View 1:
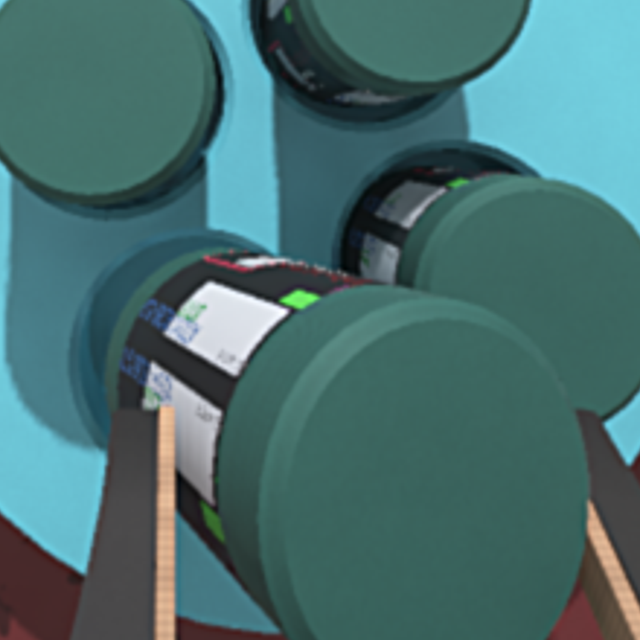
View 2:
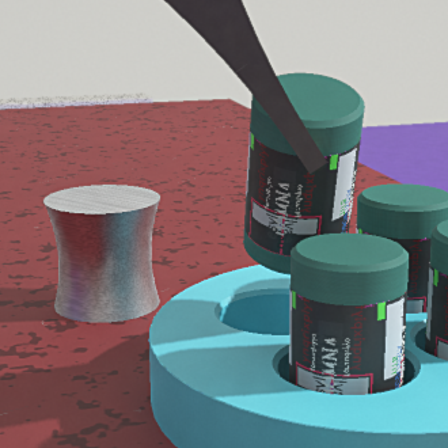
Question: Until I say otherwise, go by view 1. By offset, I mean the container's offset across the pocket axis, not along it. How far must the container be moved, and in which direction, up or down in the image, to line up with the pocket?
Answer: 5.6 mm down
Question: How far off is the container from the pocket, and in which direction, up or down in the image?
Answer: 5.6 mm up
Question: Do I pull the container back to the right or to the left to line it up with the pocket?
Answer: left
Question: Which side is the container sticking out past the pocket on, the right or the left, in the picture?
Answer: right
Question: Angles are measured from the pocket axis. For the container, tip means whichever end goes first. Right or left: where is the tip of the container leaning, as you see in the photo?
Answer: left
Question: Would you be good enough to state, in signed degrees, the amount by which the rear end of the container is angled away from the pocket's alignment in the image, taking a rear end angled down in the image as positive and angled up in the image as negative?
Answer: -2°
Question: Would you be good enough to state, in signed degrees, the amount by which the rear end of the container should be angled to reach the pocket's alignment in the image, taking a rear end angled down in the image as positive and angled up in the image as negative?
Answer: +2°
